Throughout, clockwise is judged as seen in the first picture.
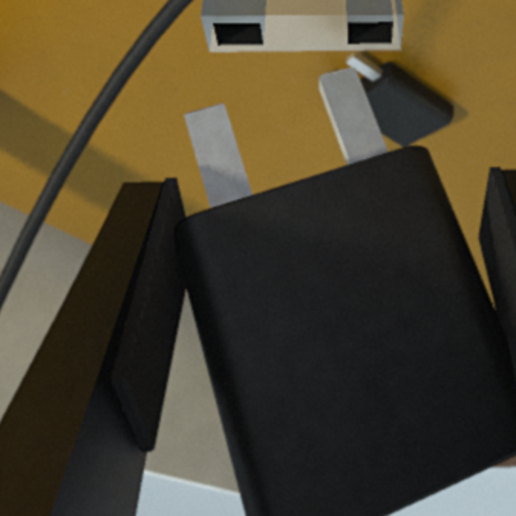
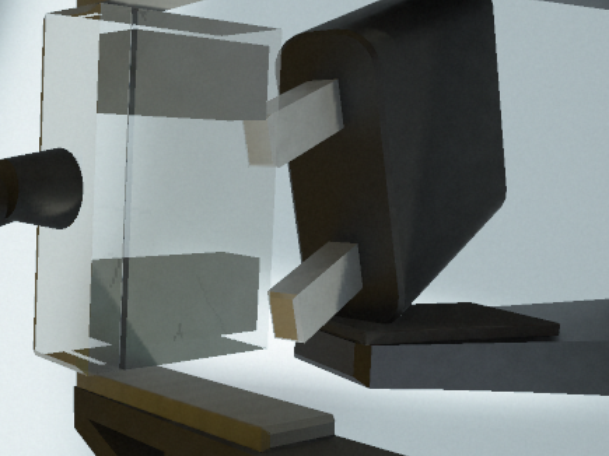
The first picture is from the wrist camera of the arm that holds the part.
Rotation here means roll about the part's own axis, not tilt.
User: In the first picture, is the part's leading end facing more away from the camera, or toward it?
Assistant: Away
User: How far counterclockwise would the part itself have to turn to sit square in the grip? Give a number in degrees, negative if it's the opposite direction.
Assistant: 2
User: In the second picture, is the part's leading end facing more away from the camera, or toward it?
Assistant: Toward
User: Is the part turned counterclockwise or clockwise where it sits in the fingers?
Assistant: Clockwise
